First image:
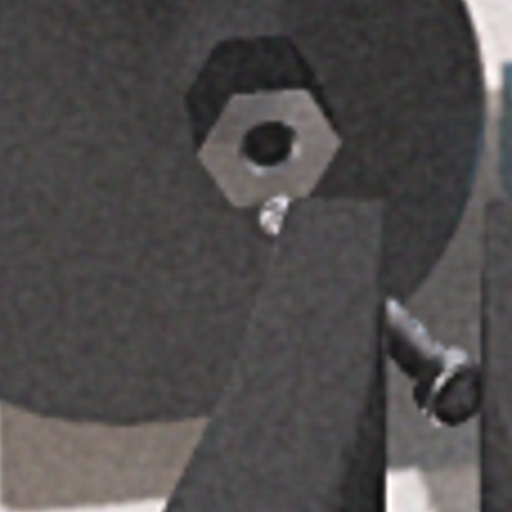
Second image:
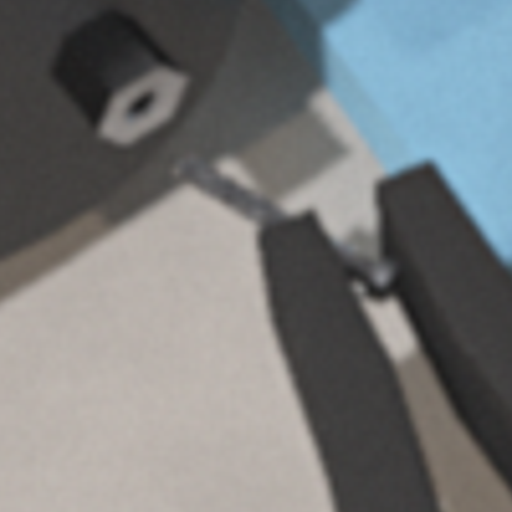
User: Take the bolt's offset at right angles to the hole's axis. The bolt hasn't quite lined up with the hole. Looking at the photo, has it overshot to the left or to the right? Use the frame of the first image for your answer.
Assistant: It has overshot to the left.
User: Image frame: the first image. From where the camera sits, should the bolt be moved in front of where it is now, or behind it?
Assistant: in front
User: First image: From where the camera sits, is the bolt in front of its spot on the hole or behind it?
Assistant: behind
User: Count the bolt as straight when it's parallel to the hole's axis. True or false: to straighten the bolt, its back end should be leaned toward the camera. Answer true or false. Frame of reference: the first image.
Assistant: true
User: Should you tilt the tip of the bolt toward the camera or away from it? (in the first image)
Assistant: away
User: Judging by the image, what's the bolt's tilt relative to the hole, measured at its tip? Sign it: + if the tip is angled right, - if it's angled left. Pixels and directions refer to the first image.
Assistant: -18°
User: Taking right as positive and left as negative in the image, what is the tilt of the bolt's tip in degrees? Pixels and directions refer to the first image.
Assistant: -18°
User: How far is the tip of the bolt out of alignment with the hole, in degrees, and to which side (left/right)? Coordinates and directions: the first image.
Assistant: 18 degrees, left
